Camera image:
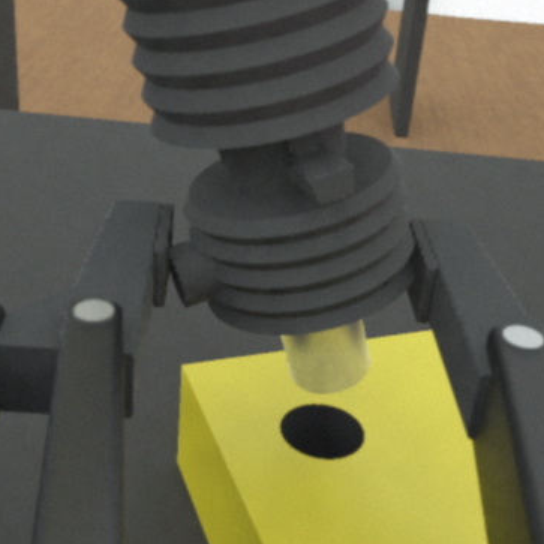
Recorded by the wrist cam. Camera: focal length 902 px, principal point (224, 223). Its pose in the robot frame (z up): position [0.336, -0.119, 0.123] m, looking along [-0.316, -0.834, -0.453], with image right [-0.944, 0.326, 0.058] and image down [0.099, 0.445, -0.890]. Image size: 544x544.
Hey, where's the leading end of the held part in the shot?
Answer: (330, 370)

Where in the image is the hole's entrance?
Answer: (322, 430)

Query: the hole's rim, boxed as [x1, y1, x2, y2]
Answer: [279, 403, 365, 459]

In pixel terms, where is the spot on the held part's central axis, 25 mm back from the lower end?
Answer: (302, 236)

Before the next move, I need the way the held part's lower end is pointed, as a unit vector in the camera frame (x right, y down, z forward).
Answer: [0.22, 0.88, 0.42]

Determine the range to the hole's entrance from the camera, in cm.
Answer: 15.8 cm

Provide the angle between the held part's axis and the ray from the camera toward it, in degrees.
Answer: 55

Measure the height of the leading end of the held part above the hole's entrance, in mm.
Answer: 12.4

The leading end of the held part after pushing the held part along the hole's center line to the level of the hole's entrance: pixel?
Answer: (322, 429)

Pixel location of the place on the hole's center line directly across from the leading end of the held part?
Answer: (330, 370)

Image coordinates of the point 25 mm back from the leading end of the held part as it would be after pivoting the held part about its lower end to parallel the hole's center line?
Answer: (348, 235)

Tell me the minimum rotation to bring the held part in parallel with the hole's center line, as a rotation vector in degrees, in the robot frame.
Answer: [-7, -15, 0]

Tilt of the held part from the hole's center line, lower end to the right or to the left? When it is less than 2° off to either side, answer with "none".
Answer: Right

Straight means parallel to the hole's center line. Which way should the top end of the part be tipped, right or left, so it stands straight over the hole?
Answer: It should be tipped right.

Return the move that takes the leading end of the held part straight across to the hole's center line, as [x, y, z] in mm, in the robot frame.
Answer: [0.1, 0.2, 0.0]

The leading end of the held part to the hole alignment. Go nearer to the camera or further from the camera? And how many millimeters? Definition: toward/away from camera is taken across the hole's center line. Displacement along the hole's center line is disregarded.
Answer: 0.2 mm nearer
